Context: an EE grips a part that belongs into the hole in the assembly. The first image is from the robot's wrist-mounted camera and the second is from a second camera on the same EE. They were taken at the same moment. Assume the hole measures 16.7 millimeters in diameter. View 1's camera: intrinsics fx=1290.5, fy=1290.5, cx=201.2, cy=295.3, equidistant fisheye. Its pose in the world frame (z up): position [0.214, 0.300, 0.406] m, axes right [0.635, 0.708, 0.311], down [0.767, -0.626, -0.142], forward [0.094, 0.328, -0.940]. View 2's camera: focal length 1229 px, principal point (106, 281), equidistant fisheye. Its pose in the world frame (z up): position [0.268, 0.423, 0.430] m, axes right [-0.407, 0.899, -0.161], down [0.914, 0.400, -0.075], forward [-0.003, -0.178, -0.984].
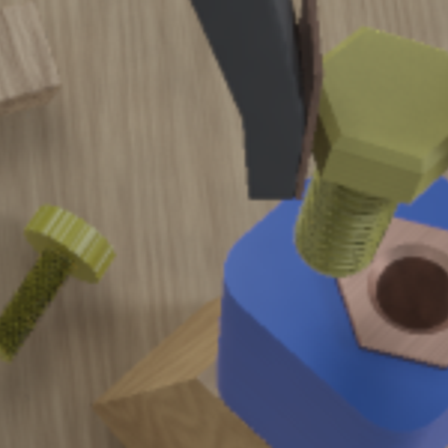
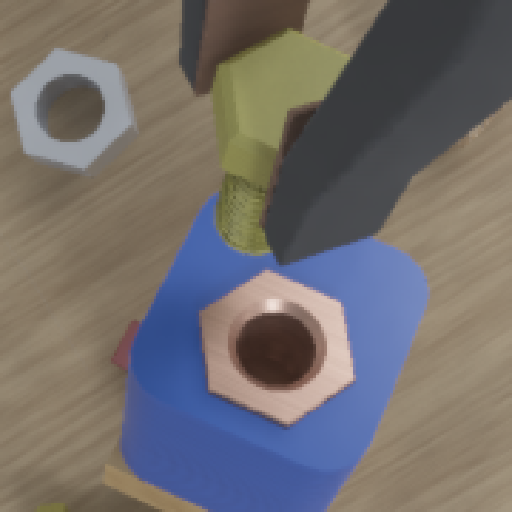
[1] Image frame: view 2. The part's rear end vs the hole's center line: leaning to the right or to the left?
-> Right
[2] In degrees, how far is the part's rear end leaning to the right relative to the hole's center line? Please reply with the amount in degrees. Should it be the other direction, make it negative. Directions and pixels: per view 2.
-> +3
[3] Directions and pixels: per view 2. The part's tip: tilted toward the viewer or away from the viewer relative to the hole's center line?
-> Away
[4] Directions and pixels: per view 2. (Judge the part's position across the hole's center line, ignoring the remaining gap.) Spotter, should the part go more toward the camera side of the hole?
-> Yes
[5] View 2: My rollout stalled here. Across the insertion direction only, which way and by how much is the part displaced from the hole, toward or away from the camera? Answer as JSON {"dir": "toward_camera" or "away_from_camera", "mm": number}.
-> {"dir": "away_from_camera", "mm": 14.9}
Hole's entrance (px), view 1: (418, 288)
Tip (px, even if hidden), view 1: (334, 242)
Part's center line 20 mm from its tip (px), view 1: (357, 185)
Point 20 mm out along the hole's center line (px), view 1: (436, 240)
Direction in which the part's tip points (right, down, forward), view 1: [-0.11, 0.45, 0.89]
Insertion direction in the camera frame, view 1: [-0.02, 0.45, 0.90]
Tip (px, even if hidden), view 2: (252, 220)
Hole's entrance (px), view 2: (277, 344)
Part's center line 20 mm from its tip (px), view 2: (270, 174)
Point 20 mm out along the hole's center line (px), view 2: (292, 302)
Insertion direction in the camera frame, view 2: [-0.02, 0.45, 0.90]
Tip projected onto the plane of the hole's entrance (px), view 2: (240, 265)
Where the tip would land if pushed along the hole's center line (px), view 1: (323, 289)
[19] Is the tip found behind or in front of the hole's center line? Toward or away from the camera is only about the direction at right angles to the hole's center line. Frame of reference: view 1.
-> In front
